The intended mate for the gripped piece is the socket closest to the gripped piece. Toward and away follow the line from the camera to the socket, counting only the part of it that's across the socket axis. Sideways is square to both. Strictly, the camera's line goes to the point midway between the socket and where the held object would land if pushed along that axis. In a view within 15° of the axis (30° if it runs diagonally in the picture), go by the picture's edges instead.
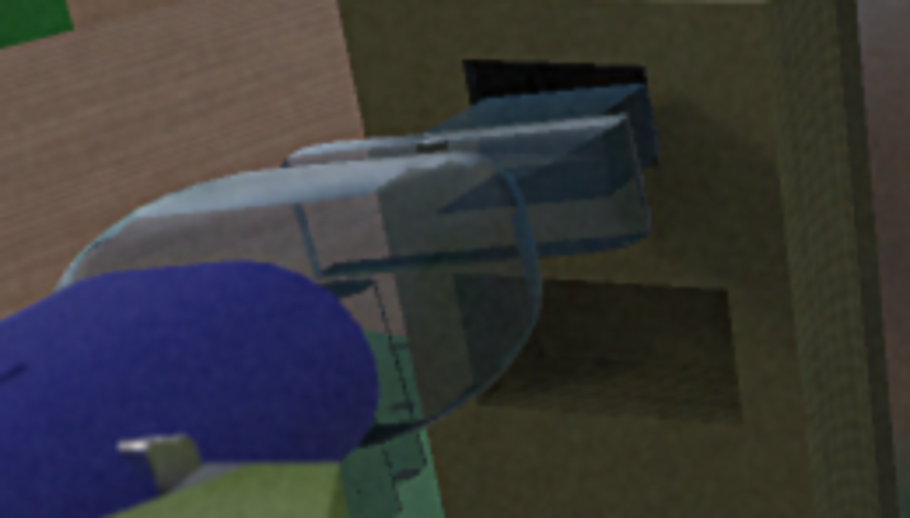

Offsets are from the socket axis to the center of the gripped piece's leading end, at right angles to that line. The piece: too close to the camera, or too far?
Too close

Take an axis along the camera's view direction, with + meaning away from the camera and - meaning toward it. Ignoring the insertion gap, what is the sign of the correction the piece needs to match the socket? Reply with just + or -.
+

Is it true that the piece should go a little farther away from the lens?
Yes

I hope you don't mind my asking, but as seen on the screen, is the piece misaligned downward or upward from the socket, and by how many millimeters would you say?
Downward, 1.5 mm

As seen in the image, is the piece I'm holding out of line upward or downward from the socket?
downward

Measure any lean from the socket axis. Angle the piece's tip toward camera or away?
toward

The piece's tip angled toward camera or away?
away

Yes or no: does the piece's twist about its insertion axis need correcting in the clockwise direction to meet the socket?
Yes

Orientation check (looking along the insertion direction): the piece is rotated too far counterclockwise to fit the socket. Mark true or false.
True

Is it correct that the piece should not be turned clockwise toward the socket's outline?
No
